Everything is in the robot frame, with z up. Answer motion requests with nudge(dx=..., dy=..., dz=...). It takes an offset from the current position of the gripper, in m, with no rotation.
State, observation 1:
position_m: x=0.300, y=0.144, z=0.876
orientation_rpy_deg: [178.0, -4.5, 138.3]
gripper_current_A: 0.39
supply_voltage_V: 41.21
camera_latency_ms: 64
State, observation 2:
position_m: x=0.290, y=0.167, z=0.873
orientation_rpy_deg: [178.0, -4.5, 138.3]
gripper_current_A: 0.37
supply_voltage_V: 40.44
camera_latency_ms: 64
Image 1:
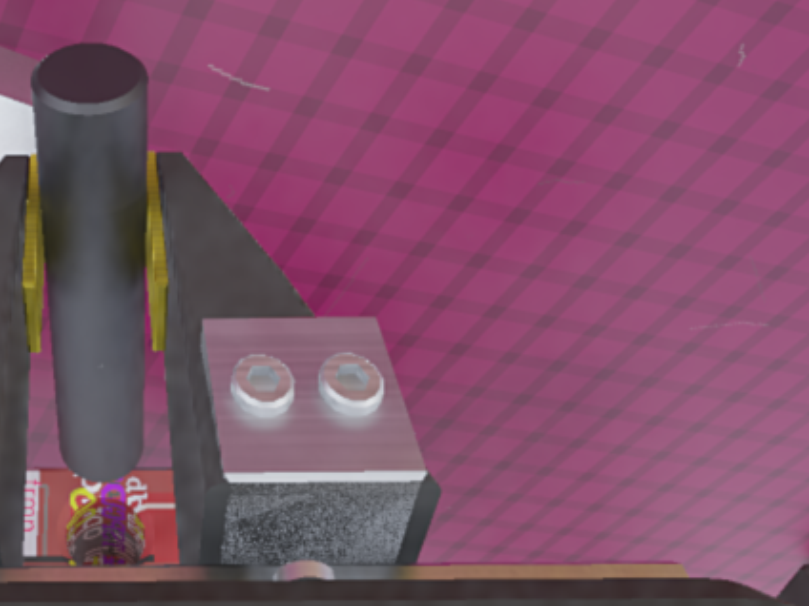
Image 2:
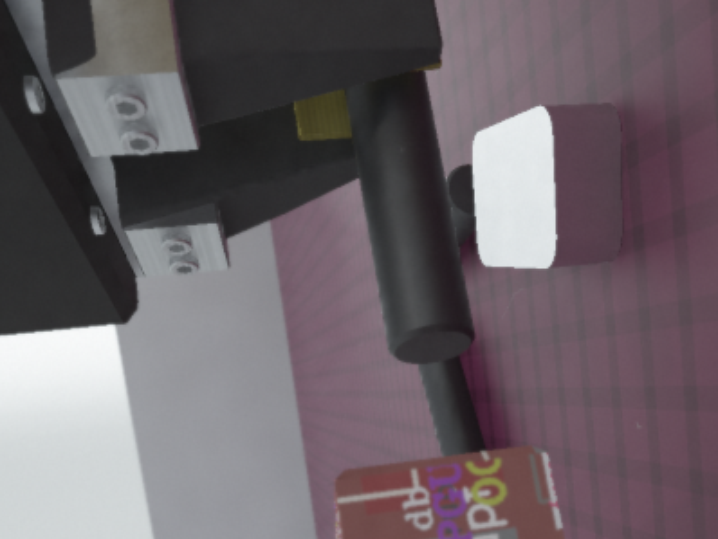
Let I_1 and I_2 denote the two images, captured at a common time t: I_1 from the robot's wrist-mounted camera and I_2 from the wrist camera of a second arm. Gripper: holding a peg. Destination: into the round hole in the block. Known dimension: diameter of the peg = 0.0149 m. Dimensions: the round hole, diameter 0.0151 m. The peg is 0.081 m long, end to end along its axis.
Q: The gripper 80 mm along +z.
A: nudge(dx=0.000, dy=0.000, dz=0.080)
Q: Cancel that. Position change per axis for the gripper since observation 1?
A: x=-0.010, y=0.023, z=-0.003
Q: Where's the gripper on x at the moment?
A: 0.290 m
